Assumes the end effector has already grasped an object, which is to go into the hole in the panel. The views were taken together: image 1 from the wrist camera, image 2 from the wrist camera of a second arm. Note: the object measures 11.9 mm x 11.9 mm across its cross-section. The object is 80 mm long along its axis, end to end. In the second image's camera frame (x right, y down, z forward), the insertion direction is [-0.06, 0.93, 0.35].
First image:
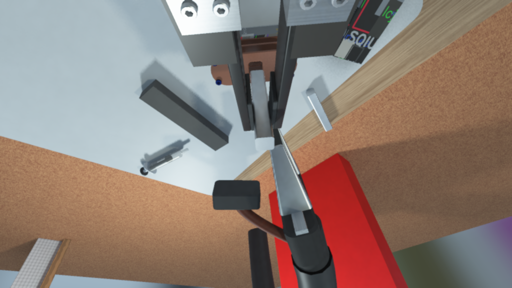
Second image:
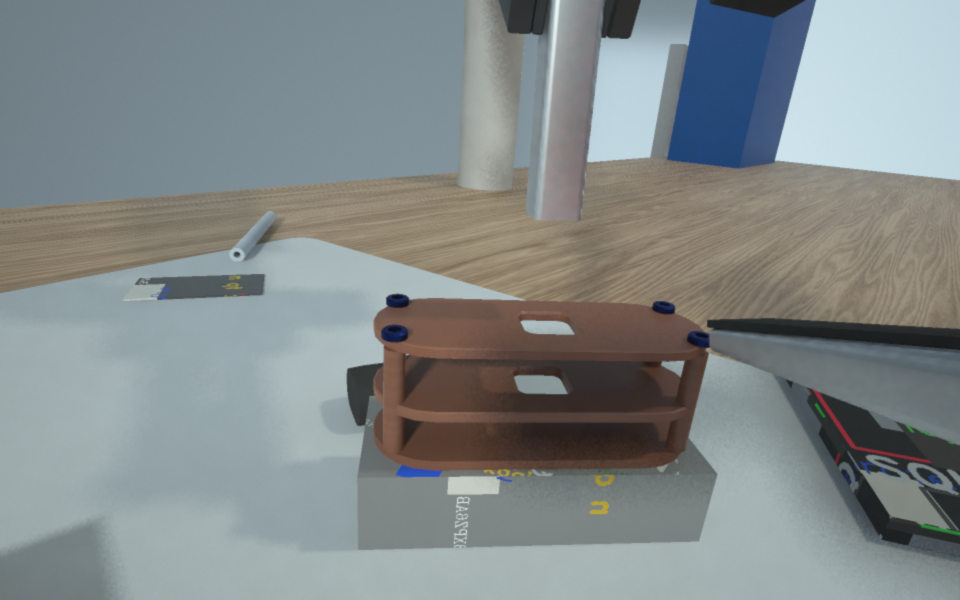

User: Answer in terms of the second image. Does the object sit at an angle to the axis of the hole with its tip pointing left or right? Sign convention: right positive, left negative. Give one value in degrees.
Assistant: 1
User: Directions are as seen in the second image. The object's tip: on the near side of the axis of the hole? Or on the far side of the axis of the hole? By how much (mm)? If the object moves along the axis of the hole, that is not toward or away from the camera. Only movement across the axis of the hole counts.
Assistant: 6.1 mm to the far side
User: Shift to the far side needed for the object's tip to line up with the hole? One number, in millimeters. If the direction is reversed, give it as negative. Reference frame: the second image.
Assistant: -6.1
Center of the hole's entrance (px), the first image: [255, 68]
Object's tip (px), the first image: [257, 76]
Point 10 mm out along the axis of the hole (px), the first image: [256, 73]
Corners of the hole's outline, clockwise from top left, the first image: [248, 62], [262, 61], [262, 74], [249, 75]
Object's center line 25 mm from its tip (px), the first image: [259, 93]
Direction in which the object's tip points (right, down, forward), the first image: [-0.06, -0.74, 0.67]
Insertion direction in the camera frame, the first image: [-0.08, -0.73, 0.68]
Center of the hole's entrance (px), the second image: [548, 322]
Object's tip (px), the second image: [552, 215]
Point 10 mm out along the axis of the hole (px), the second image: [553, 284]
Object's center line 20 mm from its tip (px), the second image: [560, 130]
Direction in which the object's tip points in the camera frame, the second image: [-0.04, 0.93, 0.36]
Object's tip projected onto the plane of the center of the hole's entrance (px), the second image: [540, 312]
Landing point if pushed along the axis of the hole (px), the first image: [254, 62]
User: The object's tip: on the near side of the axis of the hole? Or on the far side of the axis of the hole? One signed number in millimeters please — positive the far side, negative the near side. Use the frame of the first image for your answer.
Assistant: -6.5
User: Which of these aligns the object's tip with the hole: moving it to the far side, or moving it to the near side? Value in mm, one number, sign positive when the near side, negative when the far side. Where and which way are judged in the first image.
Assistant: -6.5
